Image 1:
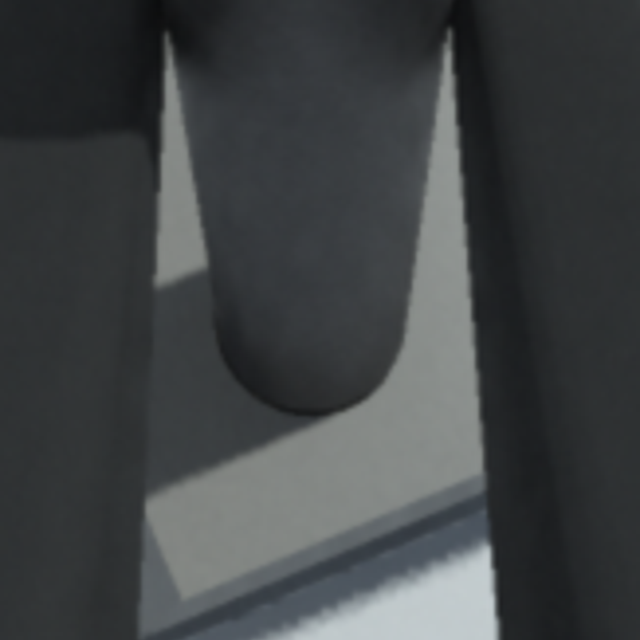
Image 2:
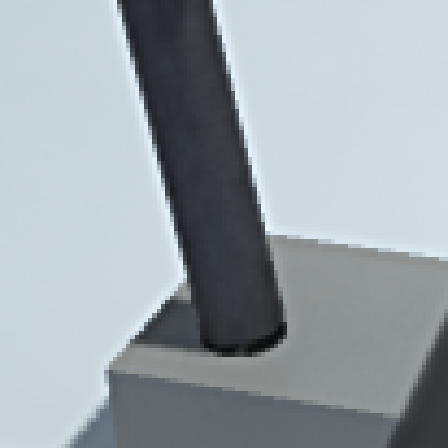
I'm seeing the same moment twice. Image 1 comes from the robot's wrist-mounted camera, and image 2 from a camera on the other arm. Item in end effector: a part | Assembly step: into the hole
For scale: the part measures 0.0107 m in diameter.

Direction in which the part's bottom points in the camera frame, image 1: [0.07, 0.31, 0.95]
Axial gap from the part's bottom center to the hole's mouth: 1.2 mm
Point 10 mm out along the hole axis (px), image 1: [343, 280]
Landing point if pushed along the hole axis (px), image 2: [244, 332]
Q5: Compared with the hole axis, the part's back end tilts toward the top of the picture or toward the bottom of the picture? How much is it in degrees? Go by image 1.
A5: 1 deg up
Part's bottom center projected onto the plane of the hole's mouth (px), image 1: [308, 323]
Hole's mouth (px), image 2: [244, 332]
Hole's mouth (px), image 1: [308, 323]
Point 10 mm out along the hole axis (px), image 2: [236, 266]
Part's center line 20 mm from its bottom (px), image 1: [310, 218]
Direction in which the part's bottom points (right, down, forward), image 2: [0.13, 0.93, 0.35]
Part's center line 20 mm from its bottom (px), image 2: [208, 179]
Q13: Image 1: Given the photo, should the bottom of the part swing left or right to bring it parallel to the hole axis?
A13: Left
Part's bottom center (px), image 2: [243, 325]
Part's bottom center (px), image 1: [312, 318]
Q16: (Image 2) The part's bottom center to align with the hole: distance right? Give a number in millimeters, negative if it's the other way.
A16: 0.0
